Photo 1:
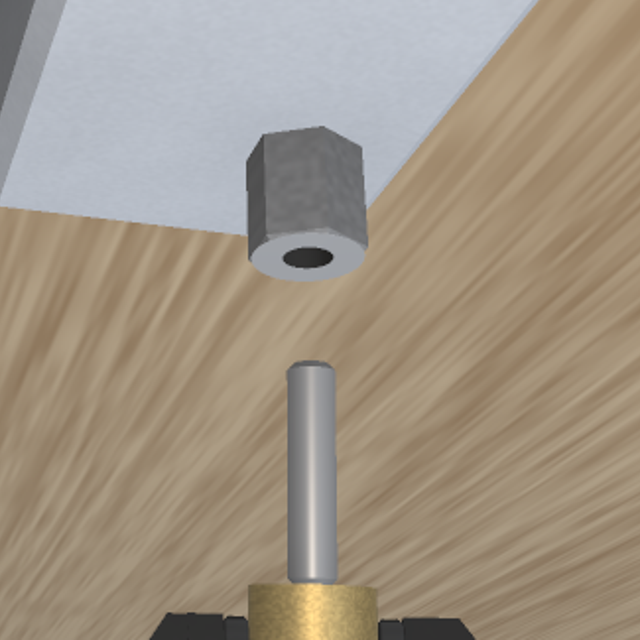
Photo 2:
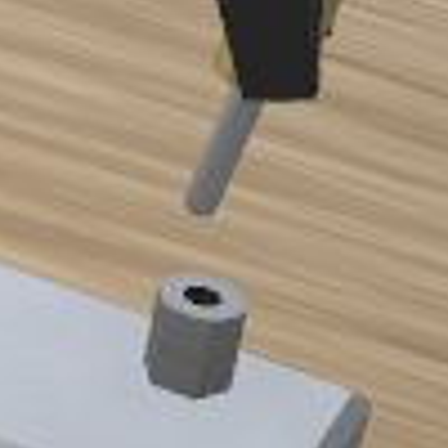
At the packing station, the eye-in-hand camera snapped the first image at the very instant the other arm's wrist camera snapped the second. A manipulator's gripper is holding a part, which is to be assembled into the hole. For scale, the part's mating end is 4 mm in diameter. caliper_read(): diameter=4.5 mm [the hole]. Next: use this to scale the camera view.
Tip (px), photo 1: (311, 363)
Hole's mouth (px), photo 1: (307, 257)
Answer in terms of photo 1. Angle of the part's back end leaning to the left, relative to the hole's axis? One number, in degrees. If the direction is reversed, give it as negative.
+2.1
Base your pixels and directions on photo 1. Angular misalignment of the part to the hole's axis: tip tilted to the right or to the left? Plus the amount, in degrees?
Right, 2.1°
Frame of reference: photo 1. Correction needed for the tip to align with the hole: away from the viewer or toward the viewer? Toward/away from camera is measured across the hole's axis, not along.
Away
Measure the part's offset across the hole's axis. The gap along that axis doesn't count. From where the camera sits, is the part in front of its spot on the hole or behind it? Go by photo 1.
in front
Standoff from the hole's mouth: 0.011 m
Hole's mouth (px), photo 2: (202, 296)
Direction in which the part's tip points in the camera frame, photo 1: [0.03, -0.95, 0.30]
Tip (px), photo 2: (197, 209)
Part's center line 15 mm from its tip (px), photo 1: (312, 548)
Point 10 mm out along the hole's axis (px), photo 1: (312, 363)
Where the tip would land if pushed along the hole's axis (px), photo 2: (180, 293)
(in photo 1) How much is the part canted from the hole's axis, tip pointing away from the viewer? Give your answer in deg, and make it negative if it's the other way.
-10.8
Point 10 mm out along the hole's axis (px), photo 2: (218, 220)
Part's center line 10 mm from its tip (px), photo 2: (229, 136)
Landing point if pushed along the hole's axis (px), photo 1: (305, 245)
